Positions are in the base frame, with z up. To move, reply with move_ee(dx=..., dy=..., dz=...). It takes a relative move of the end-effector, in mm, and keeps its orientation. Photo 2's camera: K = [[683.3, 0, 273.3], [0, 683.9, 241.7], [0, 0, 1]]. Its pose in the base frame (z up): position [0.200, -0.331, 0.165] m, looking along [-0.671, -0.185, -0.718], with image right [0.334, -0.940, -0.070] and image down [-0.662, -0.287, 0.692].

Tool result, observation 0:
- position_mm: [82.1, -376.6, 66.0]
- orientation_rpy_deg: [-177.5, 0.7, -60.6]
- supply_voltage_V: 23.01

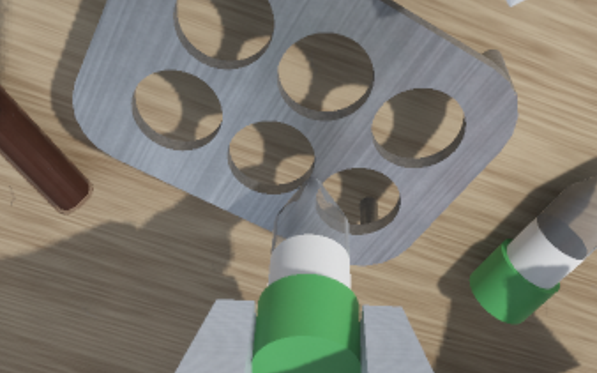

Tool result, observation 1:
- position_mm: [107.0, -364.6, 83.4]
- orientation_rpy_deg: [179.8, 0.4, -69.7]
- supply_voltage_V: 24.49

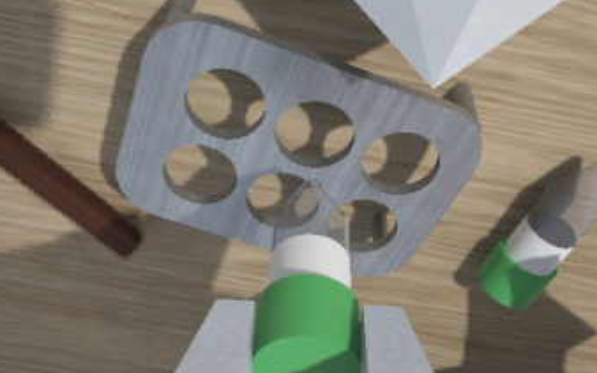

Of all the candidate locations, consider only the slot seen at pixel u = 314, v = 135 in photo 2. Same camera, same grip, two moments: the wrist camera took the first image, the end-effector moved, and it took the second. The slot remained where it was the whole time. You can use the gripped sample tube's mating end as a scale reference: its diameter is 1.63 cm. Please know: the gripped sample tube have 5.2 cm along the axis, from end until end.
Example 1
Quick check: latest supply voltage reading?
24.49 V
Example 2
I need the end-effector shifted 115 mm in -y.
move_ee(dx=0.0, dy=-115.0, dz=0.0)
